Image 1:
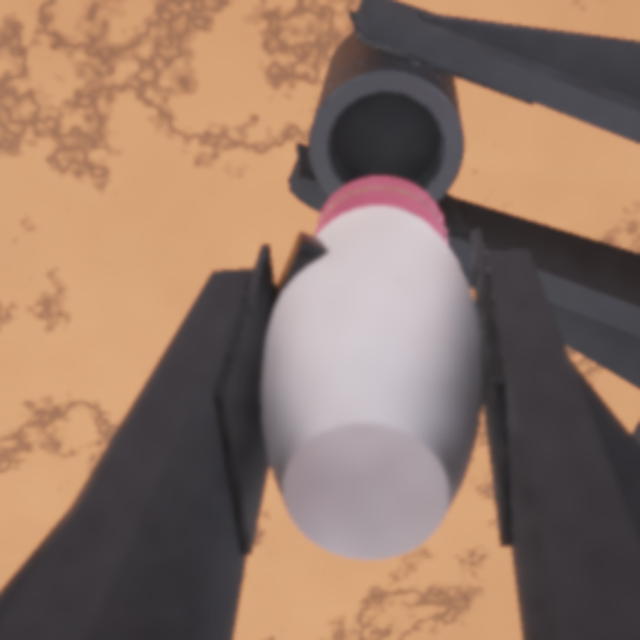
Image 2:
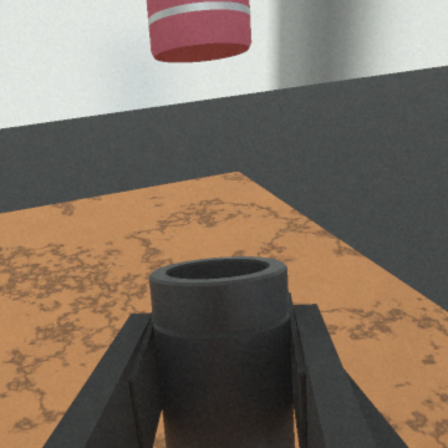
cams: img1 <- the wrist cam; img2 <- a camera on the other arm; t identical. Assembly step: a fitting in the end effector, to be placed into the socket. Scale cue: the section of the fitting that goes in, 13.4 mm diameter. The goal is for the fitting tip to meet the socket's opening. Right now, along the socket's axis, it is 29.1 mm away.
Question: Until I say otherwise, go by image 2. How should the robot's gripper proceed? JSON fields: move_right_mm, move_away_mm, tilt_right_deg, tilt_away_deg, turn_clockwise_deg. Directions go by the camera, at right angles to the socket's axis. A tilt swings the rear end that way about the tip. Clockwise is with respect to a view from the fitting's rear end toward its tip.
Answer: {"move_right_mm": 0.0, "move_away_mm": 0.0, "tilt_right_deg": 0, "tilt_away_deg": 0, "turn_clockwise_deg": 0}
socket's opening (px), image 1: (385, 148)
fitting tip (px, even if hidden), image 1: (380, 235)
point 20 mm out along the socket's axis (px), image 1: (382, 204)
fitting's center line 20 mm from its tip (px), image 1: (375, 323)
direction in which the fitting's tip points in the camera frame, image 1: [0.10, -0.41, 0.91]
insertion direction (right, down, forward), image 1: [0.10, -0.41, 0.91]
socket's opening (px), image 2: (217, 268)
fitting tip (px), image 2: (201, 53)
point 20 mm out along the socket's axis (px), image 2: (206, 124)
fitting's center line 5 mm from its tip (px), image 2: (198, 12)
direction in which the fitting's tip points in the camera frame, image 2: [0.09, 0.97, 0.23]
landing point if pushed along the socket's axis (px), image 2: (217, 268)
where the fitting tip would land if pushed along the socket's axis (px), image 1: (385, 148)
